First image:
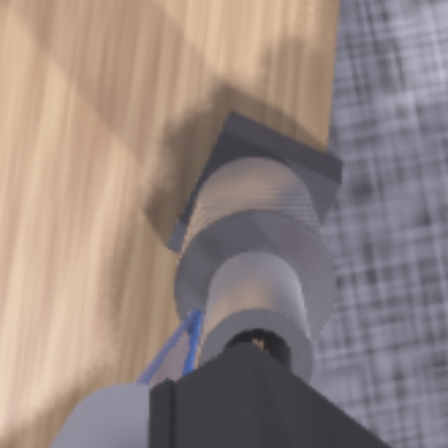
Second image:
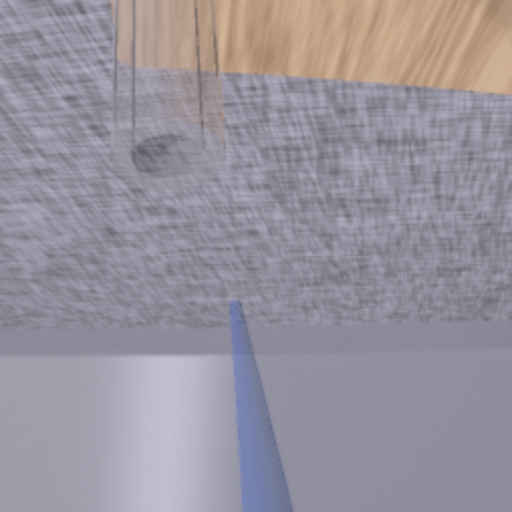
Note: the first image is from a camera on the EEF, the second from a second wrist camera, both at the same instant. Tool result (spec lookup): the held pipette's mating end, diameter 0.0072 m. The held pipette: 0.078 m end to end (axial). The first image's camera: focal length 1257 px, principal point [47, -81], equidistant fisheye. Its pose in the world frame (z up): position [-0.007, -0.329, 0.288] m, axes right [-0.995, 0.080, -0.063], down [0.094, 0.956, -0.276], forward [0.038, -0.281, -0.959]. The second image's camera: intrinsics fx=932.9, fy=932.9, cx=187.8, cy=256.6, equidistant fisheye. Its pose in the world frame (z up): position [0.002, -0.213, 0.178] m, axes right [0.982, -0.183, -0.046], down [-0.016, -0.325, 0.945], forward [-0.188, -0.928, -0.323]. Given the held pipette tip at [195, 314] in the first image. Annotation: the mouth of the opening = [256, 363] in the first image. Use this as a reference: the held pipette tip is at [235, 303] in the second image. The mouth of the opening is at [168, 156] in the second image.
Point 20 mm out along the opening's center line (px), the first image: [256, 411]
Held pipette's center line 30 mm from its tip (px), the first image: [153, 411]
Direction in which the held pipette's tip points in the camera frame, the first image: [0.24, 0.01, 0.97]
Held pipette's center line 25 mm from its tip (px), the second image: [264, 491]
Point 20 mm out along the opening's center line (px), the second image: [171, 299]
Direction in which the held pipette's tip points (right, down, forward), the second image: [-0.11, -0.82, 0.57]
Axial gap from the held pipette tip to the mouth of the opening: 15.8 mm
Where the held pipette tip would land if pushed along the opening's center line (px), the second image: [228, 198]
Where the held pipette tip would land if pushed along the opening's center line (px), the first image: [201, 285]

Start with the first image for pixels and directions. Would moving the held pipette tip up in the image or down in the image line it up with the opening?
Down

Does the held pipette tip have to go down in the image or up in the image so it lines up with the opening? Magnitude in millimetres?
Down, 10.1 mm

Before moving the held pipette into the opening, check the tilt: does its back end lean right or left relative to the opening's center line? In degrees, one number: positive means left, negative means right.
5

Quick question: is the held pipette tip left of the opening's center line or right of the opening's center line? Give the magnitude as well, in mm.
Left, 7.0 mm

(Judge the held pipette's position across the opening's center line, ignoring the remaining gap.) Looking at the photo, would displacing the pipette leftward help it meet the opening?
No

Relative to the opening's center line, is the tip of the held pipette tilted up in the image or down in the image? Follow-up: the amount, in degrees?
Up, 4°
